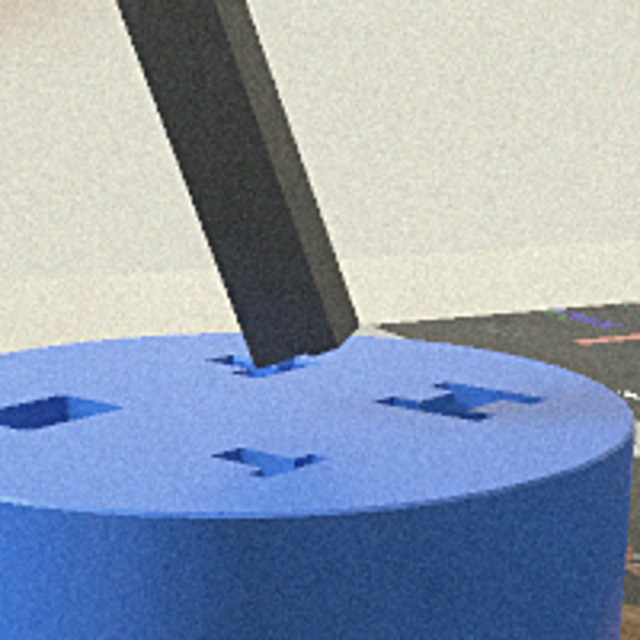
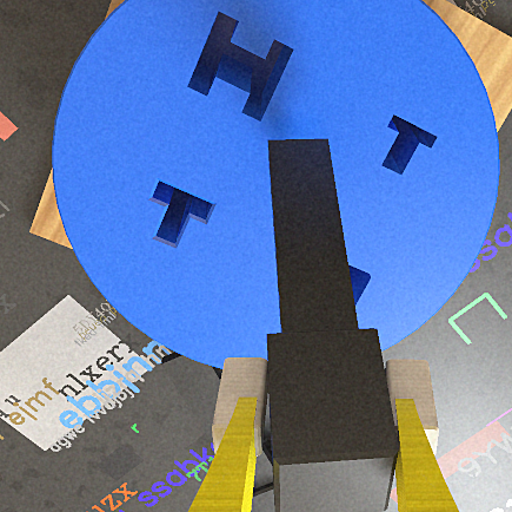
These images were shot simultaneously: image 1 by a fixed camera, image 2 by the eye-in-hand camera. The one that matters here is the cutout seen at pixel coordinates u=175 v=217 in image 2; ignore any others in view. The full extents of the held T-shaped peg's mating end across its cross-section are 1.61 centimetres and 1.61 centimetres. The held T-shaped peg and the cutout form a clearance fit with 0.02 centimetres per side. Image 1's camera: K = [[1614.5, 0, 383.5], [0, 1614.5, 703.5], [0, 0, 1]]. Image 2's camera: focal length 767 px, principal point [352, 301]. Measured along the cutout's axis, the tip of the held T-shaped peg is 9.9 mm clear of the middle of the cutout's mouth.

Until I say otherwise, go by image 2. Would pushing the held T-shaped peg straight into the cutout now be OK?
No. Swing the held T-shaped peg's tail end 5° left and 19° toward the camera, pivoting on its leading end. Twist it 26° clockwise, as seen from its tail end. Shift the held T-shaped peg 32 mm left and 25 mm away from the camera. Then push it straight in.

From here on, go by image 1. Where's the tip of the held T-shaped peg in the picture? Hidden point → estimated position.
[305, 352]

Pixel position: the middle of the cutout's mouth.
[254, 364]

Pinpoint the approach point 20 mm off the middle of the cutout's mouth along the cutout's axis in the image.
[251, 253]

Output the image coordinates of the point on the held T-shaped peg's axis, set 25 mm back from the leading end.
[249, 200]

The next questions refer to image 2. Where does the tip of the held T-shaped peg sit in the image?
[297, 163]

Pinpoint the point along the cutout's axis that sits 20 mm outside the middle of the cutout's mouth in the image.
[167, 244]

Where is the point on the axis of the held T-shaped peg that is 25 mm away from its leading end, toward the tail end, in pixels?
[304, 224]

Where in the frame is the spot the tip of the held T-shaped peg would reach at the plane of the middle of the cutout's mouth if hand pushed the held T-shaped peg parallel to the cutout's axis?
[296, 153]

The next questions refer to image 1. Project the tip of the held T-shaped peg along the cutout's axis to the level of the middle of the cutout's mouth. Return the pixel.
[305, 412]
